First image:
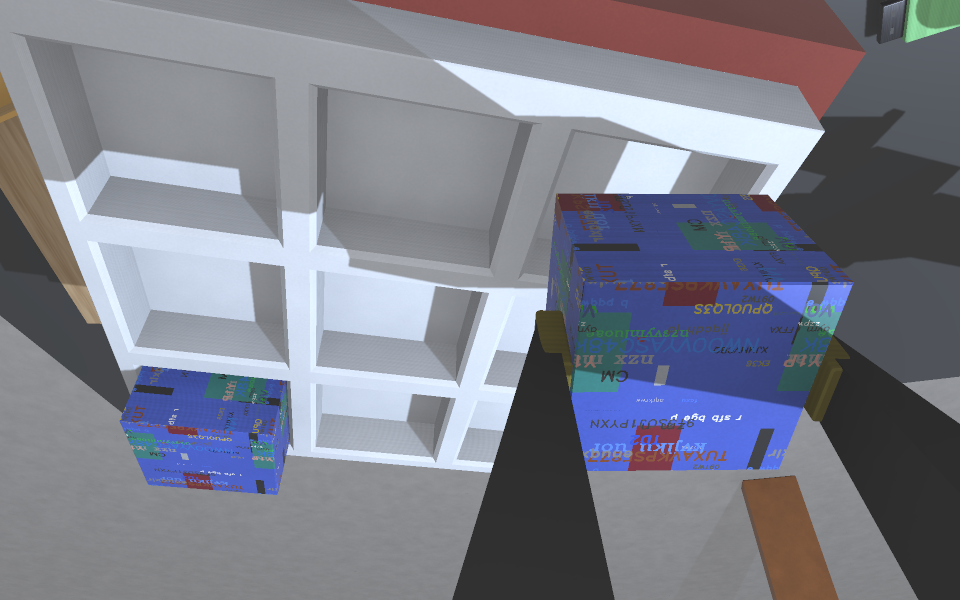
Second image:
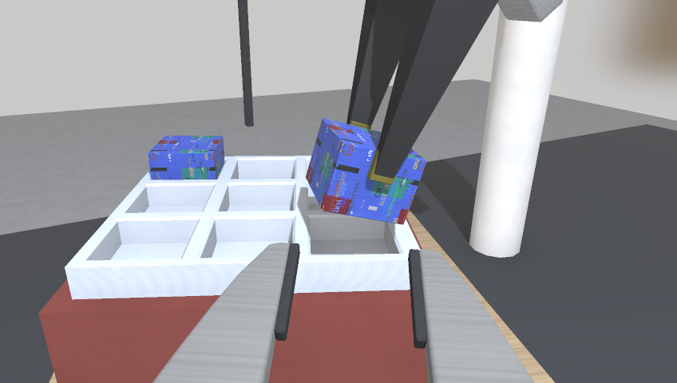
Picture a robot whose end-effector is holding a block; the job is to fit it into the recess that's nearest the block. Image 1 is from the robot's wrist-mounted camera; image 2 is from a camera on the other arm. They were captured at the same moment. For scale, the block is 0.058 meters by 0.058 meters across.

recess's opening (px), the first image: (636, 227)
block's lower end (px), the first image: (644, 283)
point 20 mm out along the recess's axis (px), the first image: (647, 272)
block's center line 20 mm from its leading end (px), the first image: (662, 322)
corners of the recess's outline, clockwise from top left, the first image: (576, 135), (769, 168), (682, 298), (524, 277)
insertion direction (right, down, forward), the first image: [0.00, -0.76, 0.66]
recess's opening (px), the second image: (351, 232)
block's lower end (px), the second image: (351, 200)
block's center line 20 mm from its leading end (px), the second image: (360, 174)
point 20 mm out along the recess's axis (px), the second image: (352, 207)
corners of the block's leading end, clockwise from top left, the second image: (305, 177), (376, 191), (403, 225), (322, 211)
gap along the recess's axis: 25 mm
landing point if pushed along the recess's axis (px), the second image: (350, 231)
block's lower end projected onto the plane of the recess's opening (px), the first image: (631, 227)

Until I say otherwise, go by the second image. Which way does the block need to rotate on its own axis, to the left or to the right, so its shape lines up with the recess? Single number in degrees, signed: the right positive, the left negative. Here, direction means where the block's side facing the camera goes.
-10.0

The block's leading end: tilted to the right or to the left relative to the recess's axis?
left

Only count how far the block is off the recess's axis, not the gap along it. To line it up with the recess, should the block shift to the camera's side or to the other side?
the camera's side

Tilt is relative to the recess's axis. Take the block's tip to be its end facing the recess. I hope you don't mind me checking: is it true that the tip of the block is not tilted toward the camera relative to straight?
No

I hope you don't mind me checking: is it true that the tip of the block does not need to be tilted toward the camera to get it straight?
Yes

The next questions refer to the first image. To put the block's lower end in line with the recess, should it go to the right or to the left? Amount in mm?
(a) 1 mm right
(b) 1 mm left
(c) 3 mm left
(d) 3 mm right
a
